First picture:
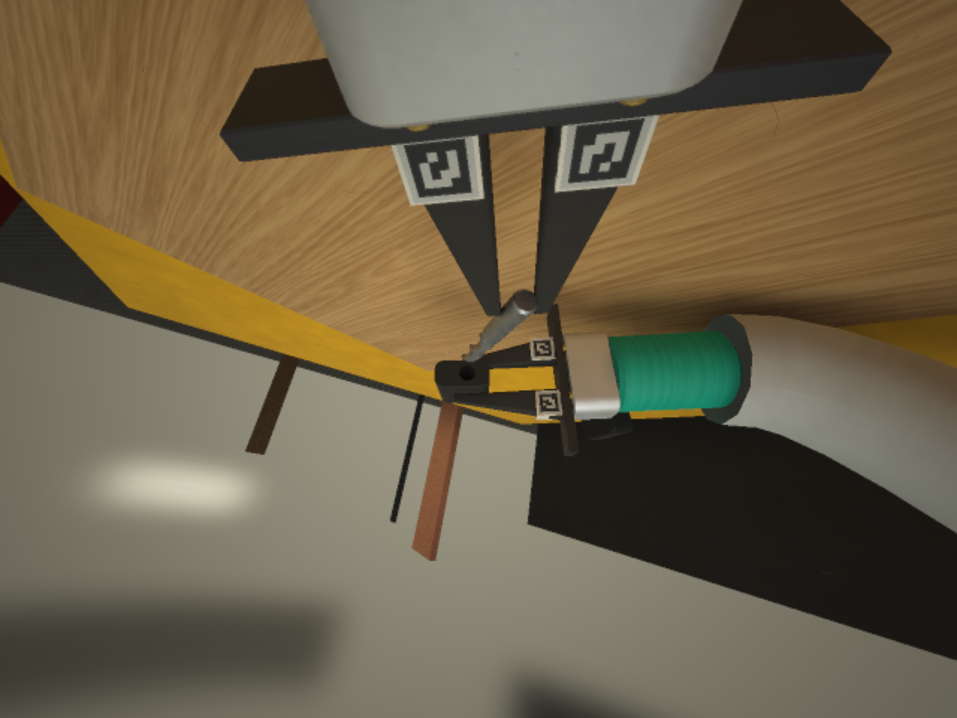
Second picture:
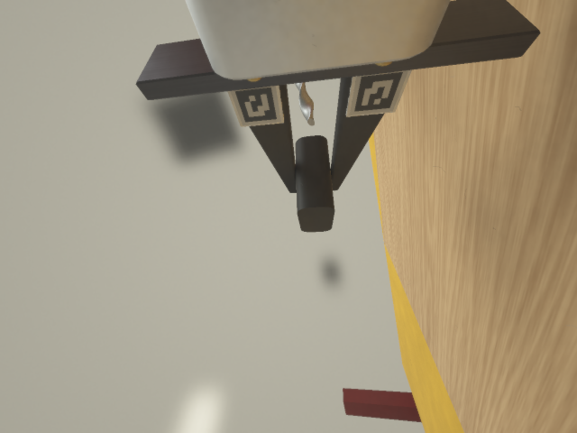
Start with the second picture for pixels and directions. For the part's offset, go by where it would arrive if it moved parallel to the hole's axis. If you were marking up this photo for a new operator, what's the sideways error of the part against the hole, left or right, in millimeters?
Right, 1 mm
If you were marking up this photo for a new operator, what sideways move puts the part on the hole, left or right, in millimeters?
Left, 1 mm
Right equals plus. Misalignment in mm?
1 mm
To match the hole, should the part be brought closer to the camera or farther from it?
Farther
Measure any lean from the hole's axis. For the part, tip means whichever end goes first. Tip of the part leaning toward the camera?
No
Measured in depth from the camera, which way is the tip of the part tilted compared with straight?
Away from the camera
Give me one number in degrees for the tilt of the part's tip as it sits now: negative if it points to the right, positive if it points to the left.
-9°
